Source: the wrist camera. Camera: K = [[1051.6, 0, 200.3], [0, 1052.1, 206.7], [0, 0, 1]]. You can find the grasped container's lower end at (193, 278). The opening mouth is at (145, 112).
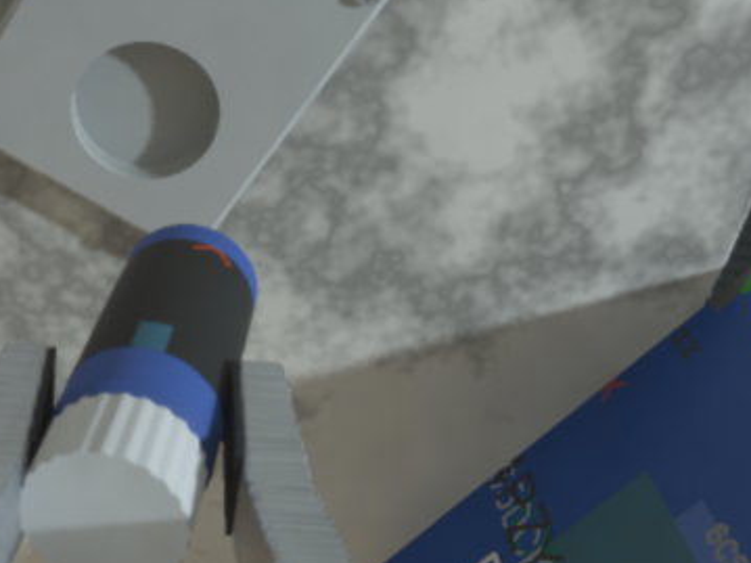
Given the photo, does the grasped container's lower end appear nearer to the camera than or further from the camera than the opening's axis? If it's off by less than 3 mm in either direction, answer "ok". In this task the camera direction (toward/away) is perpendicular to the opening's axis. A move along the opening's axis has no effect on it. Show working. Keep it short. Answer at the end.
Leading end at (193, 278), opening at (145, 112)
Gap along the axis ≈ 57.1 mm
Pushed straight in, it lands at (194, 147)
Its miss has a component of 31.0 px further from the camera
Scale that way ≈ 4.08 px/mm
Offset = 31.0 / 4.08 = 7.6 mm
=> Further
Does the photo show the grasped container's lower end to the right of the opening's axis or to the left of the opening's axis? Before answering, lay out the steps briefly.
Leading end at (193, 278), opening at (145, 112)
Gap along the axis ≈ 57.1 mm
Pushed straight in, it lands at (194, 147)
Its miss has a component of 50.7 px to the right
Scale that way ≈ 4.43 px/mm
Offset = 50.7 / 4.43 = 11.4 mm
=> Right
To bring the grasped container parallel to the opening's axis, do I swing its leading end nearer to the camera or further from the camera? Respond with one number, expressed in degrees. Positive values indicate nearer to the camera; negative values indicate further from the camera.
0
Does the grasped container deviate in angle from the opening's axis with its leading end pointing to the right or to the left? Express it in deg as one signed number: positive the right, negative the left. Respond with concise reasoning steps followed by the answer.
Leading end at (193, 278)
50 mm back along its center line: (126, 459)
If it were straight, that would be at (190, 468)
The difference has a component of 64.9 px to the left
At about 7.28 px/mm, that's 64.9 / 7.28 = 8.9 mm
Its tail end leans asin(8.9 / 50) = 10° that way, so its leading end points to the right
=> 10
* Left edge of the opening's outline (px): (71, 108)
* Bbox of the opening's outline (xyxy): [72, 41, 220, 179]
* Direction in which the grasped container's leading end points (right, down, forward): [0.18, -0.44, 0.88]
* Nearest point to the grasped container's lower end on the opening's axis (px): (131, 237)
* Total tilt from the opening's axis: 10 degrees
